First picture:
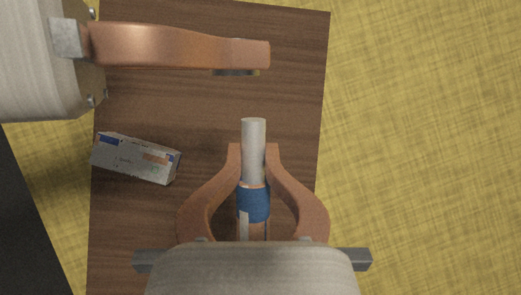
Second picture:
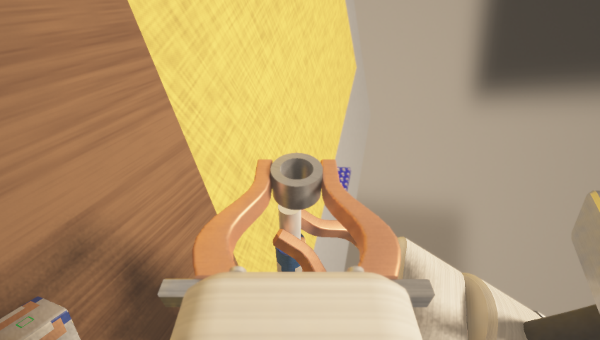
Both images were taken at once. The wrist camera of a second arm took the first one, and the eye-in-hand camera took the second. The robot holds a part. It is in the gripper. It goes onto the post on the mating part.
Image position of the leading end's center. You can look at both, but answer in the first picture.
[234, 75]

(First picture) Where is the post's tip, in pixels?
[253, 119]

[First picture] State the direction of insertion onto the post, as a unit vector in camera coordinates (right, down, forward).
[-0.01, 0.96, 0.27]

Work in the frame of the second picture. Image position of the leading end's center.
[296, 191]

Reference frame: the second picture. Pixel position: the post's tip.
[289, 205]

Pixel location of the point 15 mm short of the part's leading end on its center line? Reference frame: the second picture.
[296, 169]

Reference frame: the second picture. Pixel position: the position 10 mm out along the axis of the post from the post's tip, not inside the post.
[289, 193]

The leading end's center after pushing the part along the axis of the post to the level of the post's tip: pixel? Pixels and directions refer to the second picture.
[296, 221]

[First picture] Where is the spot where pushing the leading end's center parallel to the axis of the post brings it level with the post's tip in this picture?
[235, 122]

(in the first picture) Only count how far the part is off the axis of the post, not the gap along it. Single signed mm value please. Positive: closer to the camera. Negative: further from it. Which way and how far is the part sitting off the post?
8

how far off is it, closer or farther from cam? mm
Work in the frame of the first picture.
closer, 8 mm
